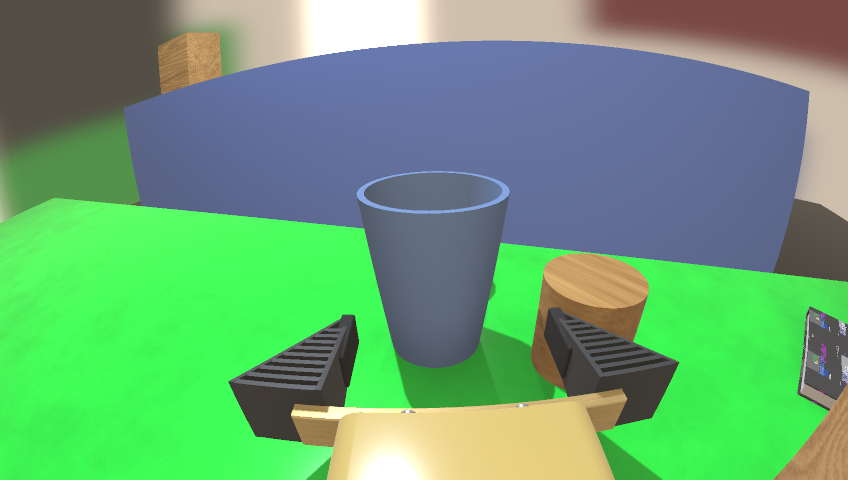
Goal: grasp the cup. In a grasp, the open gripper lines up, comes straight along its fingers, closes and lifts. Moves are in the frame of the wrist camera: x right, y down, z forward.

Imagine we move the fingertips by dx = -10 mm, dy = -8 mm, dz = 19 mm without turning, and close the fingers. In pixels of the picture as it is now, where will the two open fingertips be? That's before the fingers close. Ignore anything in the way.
(344, 303) and (515, 299)

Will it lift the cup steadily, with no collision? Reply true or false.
false

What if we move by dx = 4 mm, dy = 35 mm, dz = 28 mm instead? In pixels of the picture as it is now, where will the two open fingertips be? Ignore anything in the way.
(376, 378) and (532, 372)

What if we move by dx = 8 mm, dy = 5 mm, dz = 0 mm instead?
(376, 340) and (561, 331)

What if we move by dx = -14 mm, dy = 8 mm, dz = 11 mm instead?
(333, 338) and (509, 334)

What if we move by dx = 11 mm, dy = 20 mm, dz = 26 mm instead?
(388, 353) and (547, 346)

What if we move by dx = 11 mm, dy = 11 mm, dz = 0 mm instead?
(381, 353) and (565, 344)

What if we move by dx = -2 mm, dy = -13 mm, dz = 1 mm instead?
(352, 300) and (542, 294)

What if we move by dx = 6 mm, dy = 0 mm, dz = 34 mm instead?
(380, 313) and (536, 308)
